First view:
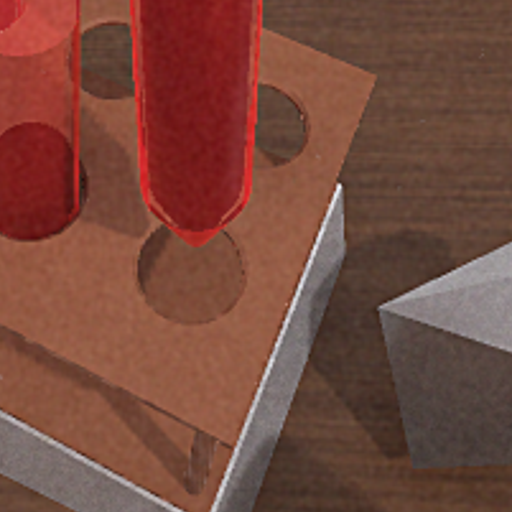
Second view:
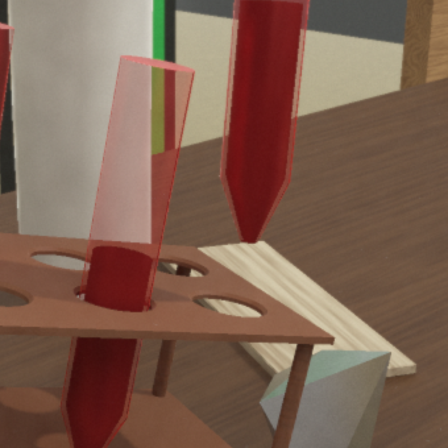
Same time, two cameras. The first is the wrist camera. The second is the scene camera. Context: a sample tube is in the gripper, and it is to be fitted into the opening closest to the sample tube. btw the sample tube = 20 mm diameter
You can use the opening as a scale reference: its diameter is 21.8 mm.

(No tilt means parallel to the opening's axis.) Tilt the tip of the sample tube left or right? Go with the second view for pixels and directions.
Left
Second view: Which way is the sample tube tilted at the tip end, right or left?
Right
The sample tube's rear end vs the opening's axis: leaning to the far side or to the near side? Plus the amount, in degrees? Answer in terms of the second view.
near side, 0.9°
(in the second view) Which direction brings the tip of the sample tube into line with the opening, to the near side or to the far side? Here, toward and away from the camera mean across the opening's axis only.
far side
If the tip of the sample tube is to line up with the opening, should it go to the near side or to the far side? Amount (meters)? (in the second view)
far side, 0.002 m
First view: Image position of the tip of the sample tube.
(196, 234)
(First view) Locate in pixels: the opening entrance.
(190, 265)
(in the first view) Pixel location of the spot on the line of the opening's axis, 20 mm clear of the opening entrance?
(198, 220)
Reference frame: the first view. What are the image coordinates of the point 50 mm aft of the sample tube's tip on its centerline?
(196, 65)
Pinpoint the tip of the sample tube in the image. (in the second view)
(249, 241)
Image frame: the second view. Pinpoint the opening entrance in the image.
(228, 303)
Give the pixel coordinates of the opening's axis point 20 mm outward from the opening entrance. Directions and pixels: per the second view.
(242, 237)
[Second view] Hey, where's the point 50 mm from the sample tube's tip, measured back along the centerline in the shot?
(266, 61)
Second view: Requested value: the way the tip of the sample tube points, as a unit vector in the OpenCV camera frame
[-0.06, 0.92, 0.38]
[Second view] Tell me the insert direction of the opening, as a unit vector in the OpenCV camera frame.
[-0.19, 0.91, 0.38]
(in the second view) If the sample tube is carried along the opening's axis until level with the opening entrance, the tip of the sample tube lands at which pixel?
(234, 306)
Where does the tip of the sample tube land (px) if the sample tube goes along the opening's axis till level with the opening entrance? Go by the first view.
(188, 278)
